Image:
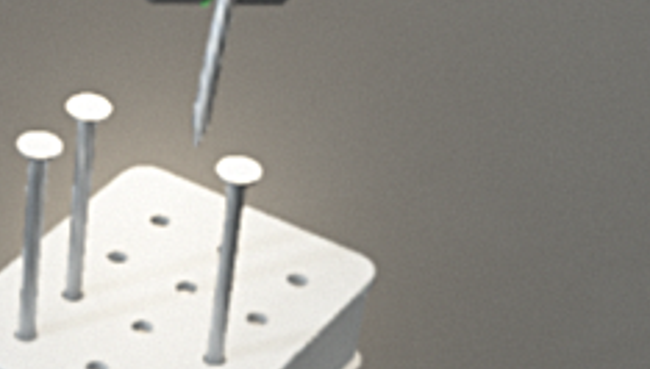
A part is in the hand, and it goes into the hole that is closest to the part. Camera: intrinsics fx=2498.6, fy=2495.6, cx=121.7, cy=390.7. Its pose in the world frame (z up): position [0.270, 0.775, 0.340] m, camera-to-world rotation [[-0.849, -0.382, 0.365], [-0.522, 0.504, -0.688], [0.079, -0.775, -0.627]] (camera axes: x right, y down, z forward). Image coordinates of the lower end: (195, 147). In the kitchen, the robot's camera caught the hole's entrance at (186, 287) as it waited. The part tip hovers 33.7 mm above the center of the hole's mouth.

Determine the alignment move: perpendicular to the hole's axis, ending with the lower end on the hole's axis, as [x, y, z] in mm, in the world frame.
[-2.5, 1.5, 0.0]
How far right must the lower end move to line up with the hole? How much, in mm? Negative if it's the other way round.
1.6
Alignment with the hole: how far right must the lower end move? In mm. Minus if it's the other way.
1.6
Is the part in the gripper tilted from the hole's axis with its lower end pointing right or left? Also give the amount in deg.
left, 5°
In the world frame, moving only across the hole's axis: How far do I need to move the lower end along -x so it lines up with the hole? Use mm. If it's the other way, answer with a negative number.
2.5
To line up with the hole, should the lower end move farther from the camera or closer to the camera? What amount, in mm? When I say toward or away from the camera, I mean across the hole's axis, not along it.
closer, 2.4 mm
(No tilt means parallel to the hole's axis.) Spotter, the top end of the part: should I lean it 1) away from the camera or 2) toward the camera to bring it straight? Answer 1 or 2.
2
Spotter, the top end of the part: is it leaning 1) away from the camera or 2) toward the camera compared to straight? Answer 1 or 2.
1
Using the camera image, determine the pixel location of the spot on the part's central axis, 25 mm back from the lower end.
(219, 30)
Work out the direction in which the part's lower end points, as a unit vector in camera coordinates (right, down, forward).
[-0.18, 0.89, 0.42]
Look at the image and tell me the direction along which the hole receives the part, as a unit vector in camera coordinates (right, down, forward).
[-0.08, 0.77, 0.63]
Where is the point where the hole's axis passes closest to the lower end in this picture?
(202, 154)
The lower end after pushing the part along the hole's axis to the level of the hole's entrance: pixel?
(179, 279)
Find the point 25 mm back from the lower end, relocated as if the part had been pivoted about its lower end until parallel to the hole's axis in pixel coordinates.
(207, 41)
